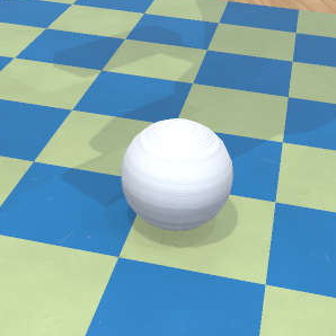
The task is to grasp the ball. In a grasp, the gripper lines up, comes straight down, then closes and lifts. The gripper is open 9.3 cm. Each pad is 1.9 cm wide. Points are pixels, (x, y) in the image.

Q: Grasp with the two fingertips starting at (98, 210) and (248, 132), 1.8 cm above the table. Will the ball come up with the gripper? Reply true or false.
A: true
